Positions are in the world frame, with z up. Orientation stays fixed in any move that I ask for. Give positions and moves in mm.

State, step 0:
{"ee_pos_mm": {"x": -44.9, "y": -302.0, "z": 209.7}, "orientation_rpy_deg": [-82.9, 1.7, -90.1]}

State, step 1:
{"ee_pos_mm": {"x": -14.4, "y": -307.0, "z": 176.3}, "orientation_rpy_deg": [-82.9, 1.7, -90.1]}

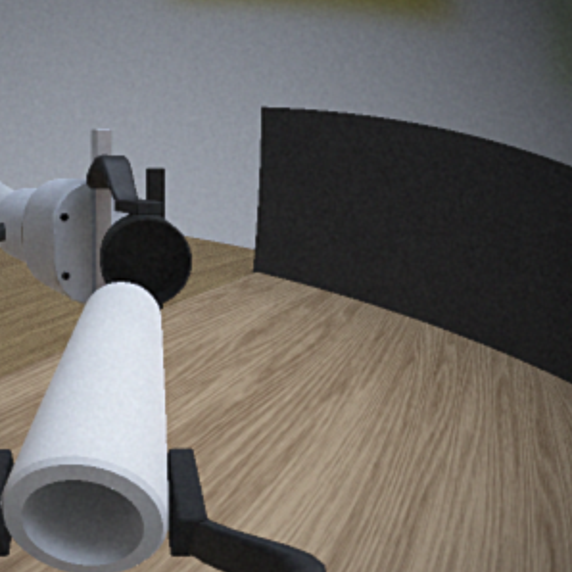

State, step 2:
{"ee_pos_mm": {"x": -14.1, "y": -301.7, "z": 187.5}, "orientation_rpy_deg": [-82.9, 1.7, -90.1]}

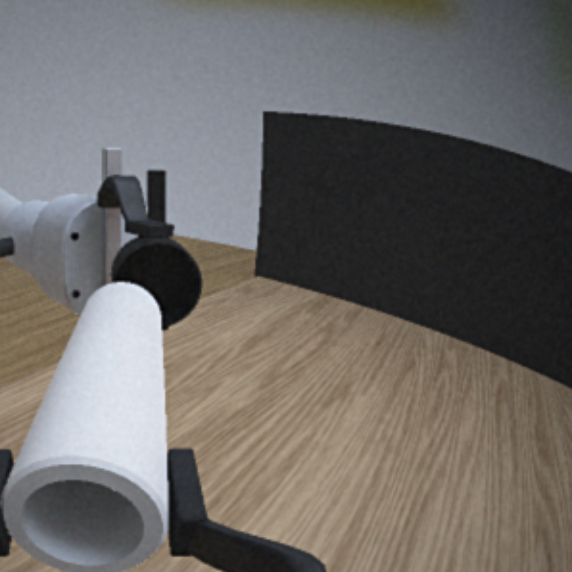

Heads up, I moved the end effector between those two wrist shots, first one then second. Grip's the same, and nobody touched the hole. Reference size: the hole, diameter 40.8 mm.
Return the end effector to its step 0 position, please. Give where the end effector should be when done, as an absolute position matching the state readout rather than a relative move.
{"x": -44.9, "y": -302.0, "z": 209.7}
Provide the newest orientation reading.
[-82.9, 1.7, -90.1]
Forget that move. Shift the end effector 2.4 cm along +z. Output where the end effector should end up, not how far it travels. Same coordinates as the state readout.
{"x": -14.1, "y": -301.7, "z": 211.5}
